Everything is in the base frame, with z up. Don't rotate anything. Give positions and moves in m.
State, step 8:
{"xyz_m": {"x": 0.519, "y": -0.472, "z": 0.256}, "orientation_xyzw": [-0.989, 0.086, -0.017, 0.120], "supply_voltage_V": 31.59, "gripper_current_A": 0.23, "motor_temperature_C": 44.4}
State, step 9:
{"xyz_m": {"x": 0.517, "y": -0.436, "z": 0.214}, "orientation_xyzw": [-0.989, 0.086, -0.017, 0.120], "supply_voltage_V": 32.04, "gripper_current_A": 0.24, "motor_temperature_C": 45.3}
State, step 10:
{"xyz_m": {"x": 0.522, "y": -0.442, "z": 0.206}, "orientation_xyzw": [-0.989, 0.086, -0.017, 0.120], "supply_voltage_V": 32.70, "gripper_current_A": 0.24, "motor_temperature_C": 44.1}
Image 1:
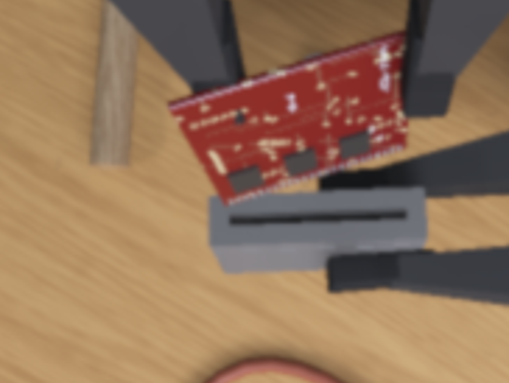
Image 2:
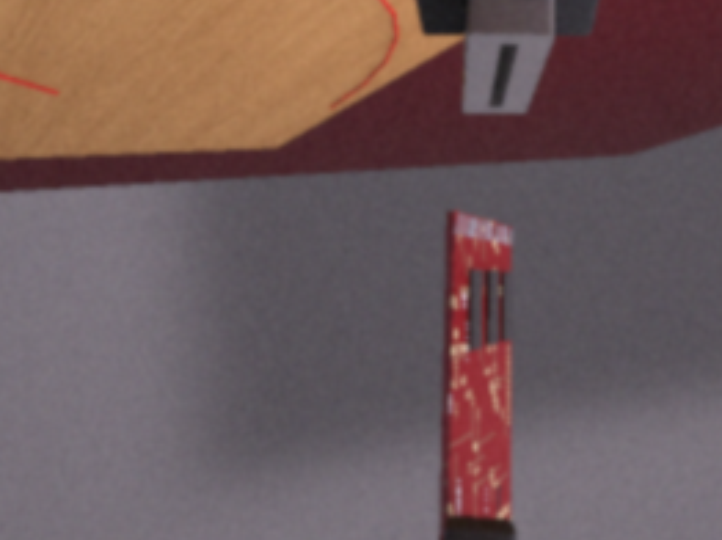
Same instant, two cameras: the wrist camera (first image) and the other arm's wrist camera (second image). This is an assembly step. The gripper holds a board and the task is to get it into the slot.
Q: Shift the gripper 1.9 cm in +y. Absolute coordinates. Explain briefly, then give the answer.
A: Now at {"x": 0.522, "y": -0.442, "z": 0.206}
Move by {"x": 0.000, "y": 0.019, "z": 0.000}
x: 0.522 + 0.000 = 0.522
y: -0.442 + 0.019 = -0.423
z: 0.206 + 0.000 = 0.206
Answer: {"x": 0.522, "y": -0.423, "z": 0.206}
